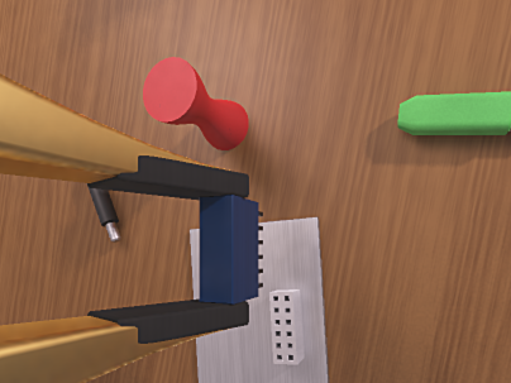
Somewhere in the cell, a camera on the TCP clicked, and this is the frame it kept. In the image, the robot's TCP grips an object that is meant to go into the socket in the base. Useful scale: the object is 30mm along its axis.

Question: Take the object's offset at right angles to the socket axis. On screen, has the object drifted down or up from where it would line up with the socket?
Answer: Up
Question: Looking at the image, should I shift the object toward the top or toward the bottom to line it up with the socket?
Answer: Shift it toward the bottom of the image.
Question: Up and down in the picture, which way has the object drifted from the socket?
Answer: Up
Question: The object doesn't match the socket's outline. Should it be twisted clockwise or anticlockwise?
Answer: anticlockwise
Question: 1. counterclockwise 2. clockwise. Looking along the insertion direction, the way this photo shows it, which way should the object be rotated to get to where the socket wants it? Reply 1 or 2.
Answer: 1
